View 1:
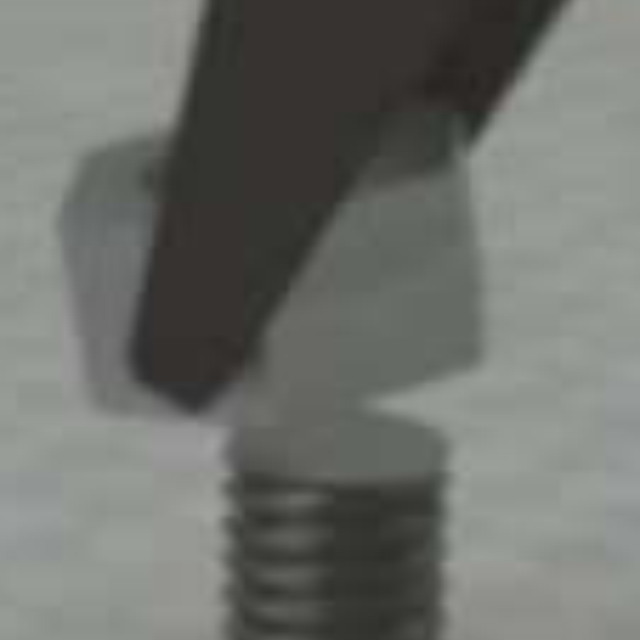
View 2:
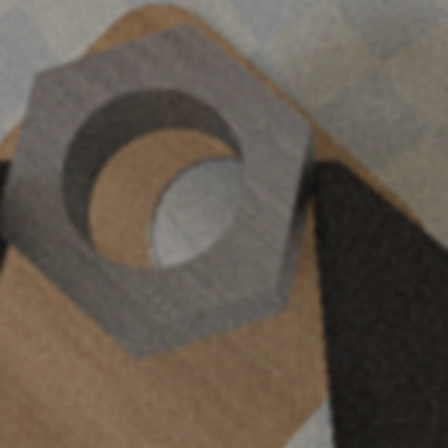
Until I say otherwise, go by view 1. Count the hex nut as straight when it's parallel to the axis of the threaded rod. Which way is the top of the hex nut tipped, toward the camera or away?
toward

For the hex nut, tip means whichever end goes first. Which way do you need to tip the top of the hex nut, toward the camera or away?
away

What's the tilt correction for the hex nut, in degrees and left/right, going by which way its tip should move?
10° left

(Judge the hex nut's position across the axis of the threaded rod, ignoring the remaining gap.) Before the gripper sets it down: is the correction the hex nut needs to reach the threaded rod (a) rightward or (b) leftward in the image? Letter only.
a

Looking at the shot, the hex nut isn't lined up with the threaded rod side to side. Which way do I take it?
Right

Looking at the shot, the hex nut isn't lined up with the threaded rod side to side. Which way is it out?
Left

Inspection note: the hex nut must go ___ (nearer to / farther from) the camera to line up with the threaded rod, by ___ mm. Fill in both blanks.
Farther from, 4.4 mm
